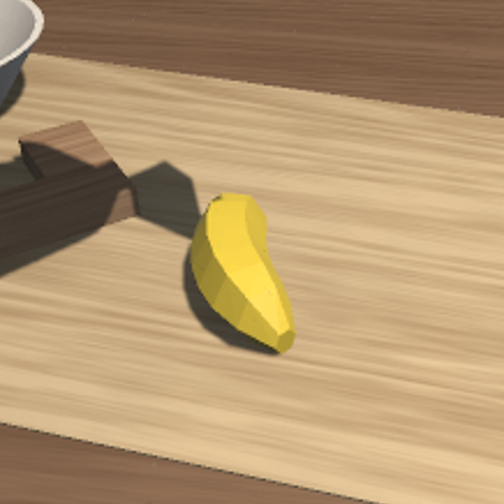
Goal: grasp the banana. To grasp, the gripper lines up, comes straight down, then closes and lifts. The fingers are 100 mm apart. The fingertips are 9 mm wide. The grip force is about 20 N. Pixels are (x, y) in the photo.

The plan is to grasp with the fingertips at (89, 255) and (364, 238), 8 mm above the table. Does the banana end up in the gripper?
Yes.
